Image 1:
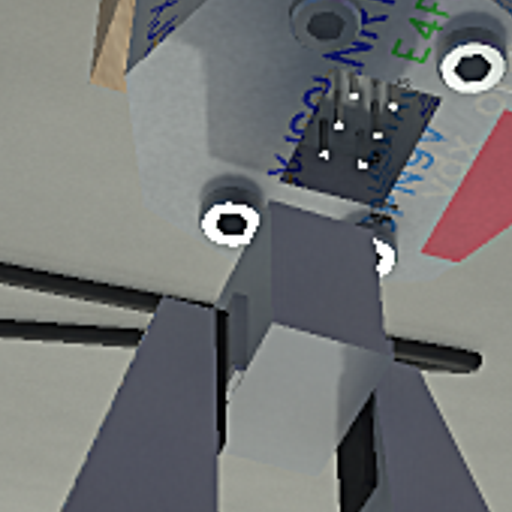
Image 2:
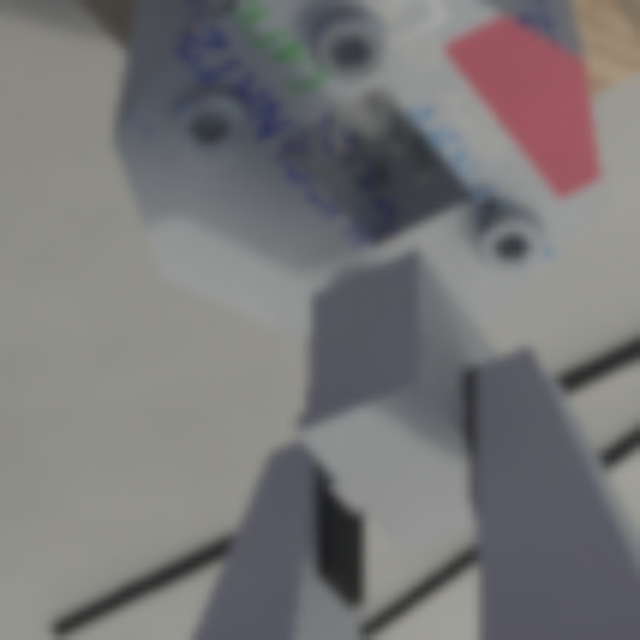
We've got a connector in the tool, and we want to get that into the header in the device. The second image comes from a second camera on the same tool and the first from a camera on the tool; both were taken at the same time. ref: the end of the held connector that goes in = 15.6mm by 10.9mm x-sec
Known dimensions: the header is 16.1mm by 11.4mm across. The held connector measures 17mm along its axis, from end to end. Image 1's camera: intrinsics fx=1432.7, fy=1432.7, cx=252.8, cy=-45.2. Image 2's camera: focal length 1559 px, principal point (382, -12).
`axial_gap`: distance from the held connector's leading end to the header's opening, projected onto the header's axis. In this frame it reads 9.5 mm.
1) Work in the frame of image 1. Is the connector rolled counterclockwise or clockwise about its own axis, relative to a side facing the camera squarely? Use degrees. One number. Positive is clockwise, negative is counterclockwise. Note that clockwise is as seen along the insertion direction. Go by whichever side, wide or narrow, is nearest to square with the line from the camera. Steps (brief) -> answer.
Across its leading end, its midline runs from (240, 253) to (342, 282)
Square to the camera, that would run from (236, 269) to (346, 266)
So it's rolled about 24° clockwise
So: 24
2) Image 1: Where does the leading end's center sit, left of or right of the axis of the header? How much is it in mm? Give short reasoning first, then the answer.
Leading end at (291, 268), header at (359, 140)
Gap along the axis ≈ 9.5 mm
Pushed straight in, it lands at (291, 199)
Its miss has a component of 69.8 px left
Scale that way ≈ 9.73 px/mm
Offset = 69.8 / 9.73 = 7.2 mm
So: left, 7.2 mm
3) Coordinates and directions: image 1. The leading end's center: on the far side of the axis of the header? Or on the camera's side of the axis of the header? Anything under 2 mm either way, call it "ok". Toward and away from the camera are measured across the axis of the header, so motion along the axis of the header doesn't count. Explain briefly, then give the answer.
Image 1: leading end at (291, 268), header at (359, 140)
Image 2: leading end at (407, 325), header at (378, 169)
Let g be the gap along the axis, d the offset away from image 1's camera, and s the offset to the right in image 1
s ≈ -7.2 mm
In image 1 it looks 12.1 mm out along the axis: 0.67 g + 0.74 d + 0.03 s = 12.1
In image 2 it looks 2.1 mm across the axis (right is positive): 0.8 d + 0.6 s = 2.1
Solving: g = 9.5 mm, d = 8.0 mm
So: far side
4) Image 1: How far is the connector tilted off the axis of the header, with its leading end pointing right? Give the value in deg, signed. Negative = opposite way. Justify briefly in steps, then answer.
Leading end at (291, 268)
10 mm back along its center line: (294, 344)
If it were straight, that would be at (292, 348)
The difference has a component of 2.0 px right
At about 10.72 px/mm, that's 2.0 / 10.72 = 0.2 mm
Its back end leans asin(0.2 / 10) = 1° that way, so its leading end points left
So: -1
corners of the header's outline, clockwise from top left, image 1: (334, 67), (442, 98), (381, 208), (279, 181)
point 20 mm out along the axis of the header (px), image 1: (369, 291)
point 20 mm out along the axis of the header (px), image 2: (385, 330)
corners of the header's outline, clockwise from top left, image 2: (277, 140), (383, 84), (476, 197), (373, 247)
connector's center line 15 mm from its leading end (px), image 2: (410, 454)
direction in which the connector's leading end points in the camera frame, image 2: [0.00, -0.53, 0.85]
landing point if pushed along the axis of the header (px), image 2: (403, 251)
